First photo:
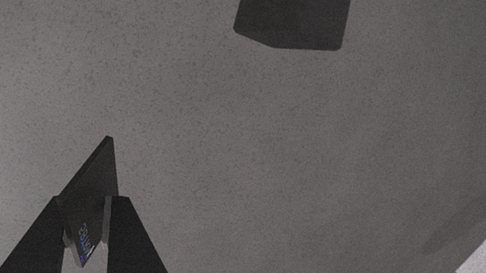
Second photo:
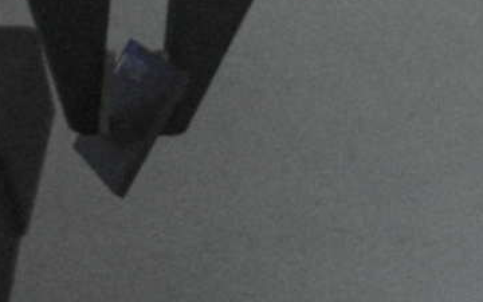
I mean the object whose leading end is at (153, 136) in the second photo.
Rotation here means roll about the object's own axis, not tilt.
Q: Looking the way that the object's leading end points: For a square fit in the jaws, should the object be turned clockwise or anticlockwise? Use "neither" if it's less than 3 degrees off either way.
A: clockwise

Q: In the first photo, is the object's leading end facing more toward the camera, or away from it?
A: toward

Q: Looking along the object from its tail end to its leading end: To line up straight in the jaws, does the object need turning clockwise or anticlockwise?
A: clockwise

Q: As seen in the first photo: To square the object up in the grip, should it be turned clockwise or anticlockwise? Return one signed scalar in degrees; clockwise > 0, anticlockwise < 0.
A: -25
